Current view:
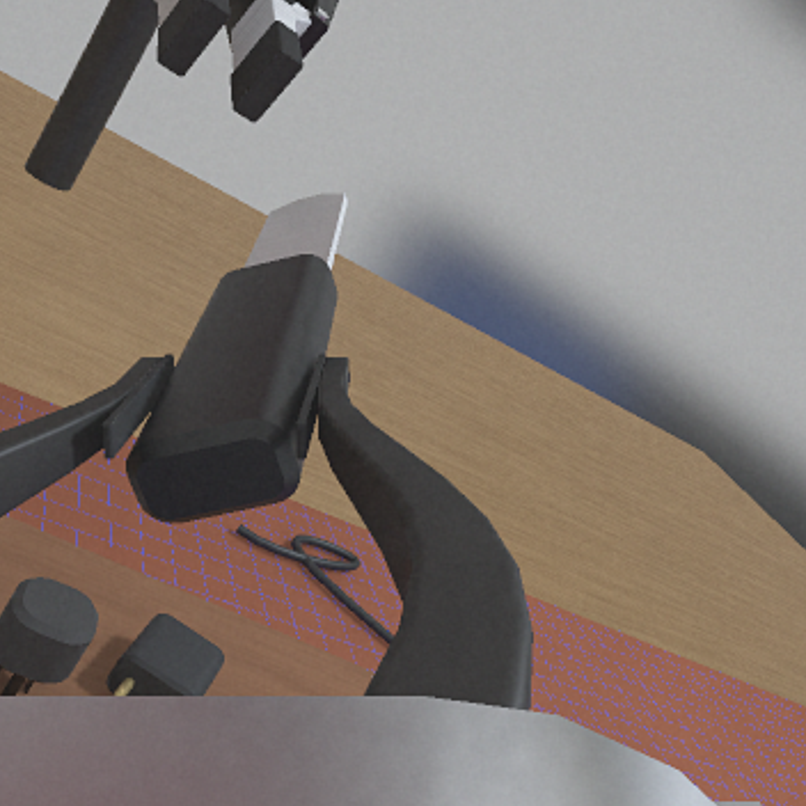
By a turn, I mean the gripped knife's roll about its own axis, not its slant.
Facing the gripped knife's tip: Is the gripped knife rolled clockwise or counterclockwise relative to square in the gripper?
Clockwise
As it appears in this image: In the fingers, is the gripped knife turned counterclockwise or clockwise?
Counterclockwise
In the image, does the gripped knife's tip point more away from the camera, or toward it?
Away
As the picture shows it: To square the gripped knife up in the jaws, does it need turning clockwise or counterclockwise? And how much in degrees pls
14° clockwise
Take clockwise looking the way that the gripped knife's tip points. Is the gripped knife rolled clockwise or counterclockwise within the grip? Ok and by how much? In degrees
14° counterclockwise
